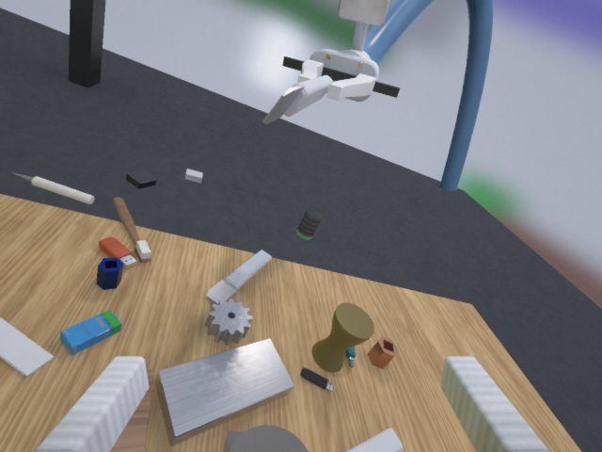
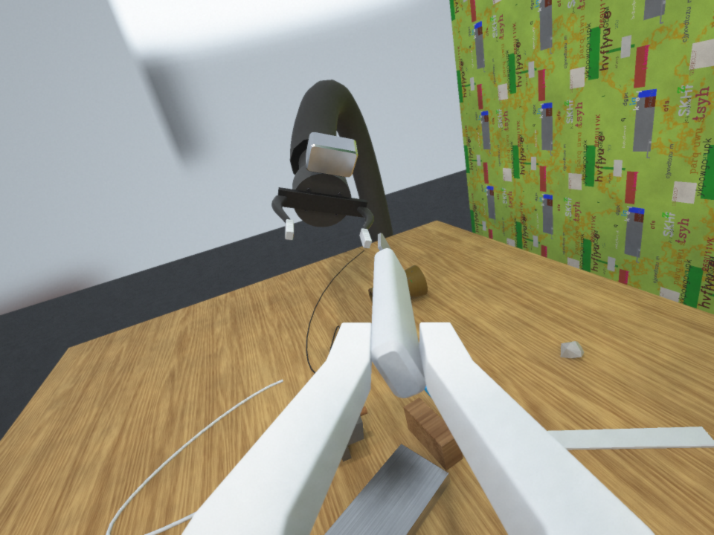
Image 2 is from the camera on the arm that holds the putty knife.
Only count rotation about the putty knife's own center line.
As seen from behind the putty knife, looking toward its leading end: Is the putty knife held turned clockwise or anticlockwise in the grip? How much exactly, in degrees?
28 degrees anticlockwise
